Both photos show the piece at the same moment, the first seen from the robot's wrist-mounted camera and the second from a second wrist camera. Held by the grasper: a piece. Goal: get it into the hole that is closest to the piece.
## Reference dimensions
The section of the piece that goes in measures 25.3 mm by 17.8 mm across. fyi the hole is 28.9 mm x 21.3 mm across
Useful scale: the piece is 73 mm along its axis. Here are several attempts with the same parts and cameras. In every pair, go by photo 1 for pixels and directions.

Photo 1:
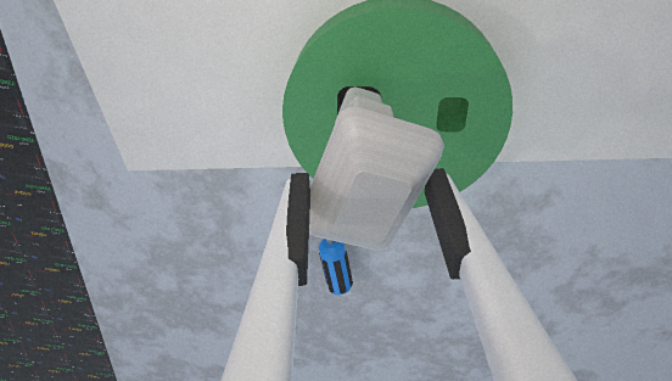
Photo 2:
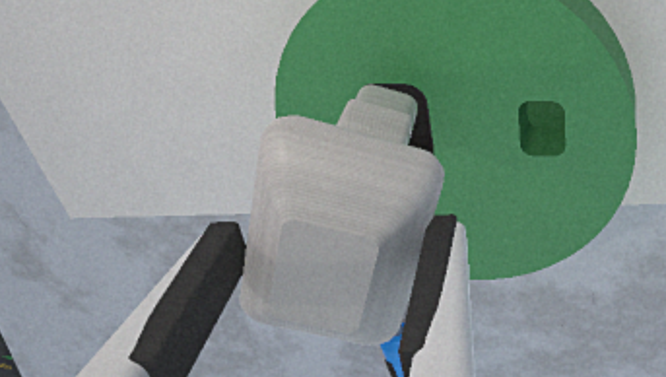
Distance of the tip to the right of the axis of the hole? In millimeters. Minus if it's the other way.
-0.8
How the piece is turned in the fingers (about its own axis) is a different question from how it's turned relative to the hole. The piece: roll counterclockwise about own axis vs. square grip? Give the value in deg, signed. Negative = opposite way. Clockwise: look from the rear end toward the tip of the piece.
-20
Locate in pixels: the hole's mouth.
(359, 112)
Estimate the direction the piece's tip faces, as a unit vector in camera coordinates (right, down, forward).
[-0.04, -0.55, 0.83]
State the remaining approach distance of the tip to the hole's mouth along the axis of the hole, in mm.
10.0 mm

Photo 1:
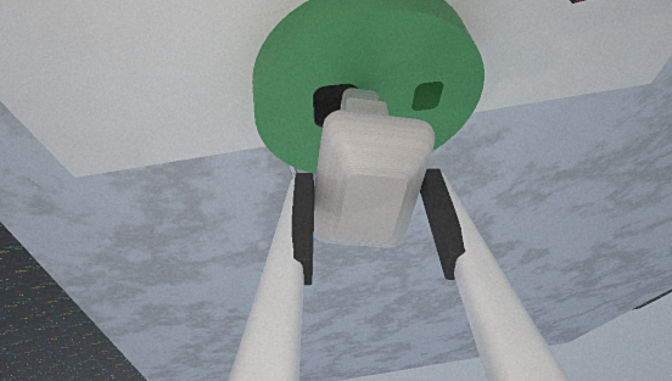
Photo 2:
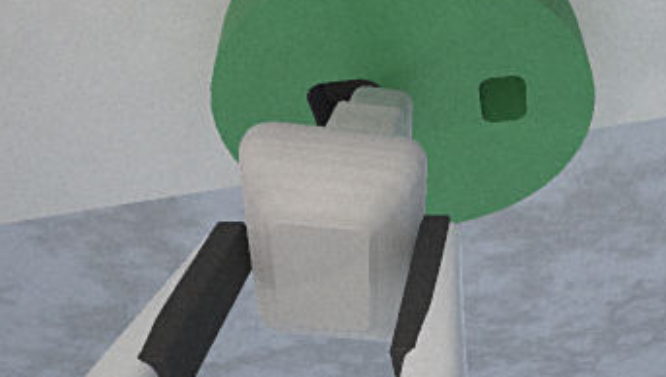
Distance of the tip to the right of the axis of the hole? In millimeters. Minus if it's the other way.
10.1
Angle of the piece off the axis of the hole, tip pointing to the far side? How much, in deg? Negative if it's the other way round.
20
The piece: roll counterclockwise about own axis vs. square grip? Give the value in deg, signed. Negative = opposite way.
-10
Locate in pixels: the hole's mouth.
(335, 106)
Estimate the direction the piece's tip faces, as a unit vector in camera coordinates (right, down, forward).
[-0.04, -0.55, 0.83]
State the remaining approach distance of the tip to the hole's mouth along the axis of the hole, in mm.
6.2 mm

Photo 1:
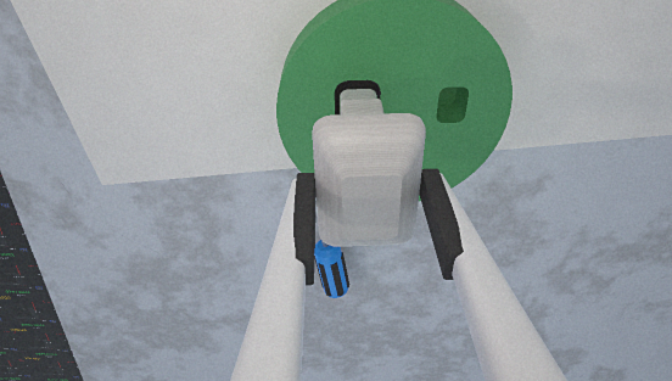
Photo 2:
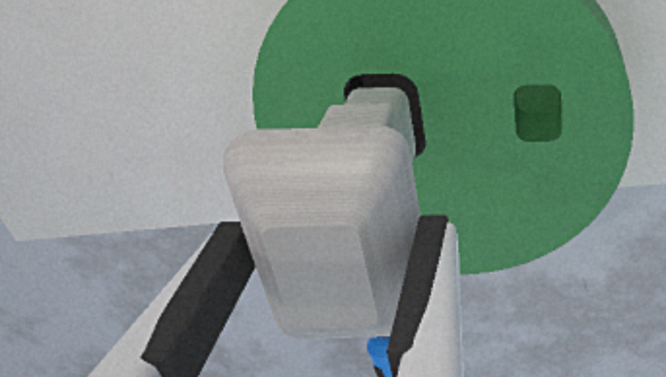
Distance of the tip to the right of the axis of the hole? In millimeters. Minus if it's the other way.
0.0
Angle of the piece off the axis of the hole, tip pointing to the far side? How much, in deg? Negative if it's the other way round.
0
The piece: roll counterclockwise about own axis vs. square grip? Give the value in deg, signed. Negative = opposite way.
0
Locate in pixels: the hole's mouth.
(357, 108)
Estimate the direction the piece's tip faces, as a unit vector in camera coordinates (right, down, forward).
[-0.04, -0.55, 0.83]
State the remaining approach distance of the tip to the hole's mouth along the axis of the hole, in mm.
3.3 mm
